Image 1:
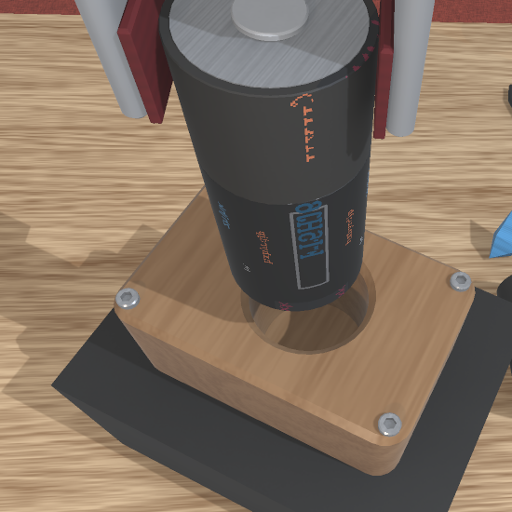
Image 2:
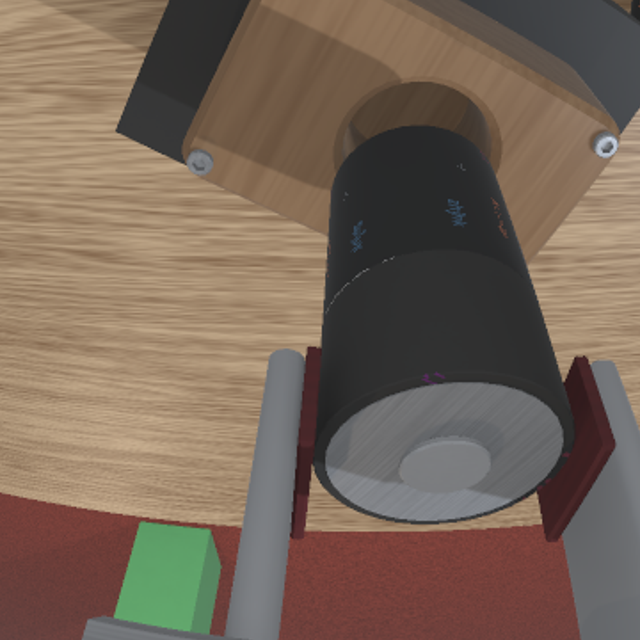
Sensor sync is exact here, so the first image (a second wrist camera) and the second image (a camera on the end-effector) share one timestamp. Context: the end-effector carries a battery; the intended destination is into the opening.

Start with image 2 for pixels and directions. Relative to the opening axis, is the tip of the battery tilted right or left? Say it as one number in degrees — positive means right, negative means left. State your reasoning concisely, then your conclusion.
Tip at [414, 200]
50 mm back along its center line: [438, 396]
If it were straight, that would be at [438, 396]
The difference has a component of 0.2 px right
At about 7.4 px/mm, that's 0.2 / 7.4 = 0.0 mm
Its back end leans asin(0.0 / 50) = 0° that way
Answer: 0
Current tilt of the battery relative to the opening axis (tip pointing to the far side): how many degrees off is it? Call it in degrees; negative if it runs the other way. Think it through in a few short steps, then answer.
If it were straight, the battery would be seen about 33° from end-on
It's seen about 33° from end-on
Its back end leans 33 - 33 = 0°
Answer: 0
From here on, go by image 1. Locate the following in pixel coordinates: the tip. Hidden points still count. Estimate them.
[296, 254]
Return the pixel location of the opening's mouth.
[308, 293]
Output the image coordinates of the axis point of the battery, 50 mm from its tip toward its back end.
[277, 80]
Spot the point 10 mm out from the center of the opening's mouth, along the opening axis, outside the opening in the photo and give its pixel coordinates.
[307, 273]
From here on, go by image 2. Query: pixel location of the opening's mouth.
[418, 155]
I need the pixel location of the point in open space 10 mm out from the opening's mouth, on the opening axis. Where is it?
[422, 178]
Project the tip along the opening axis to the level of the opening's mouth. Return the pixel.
[408, 155]
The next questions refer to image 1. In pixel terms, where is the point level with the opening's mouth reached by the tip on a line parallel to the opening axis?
[300, 293]
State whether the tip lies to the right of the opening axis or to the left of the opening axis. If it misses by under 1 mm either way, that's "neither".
left
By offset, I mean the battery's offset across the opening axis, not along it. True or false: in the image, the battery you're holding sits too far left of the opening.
True
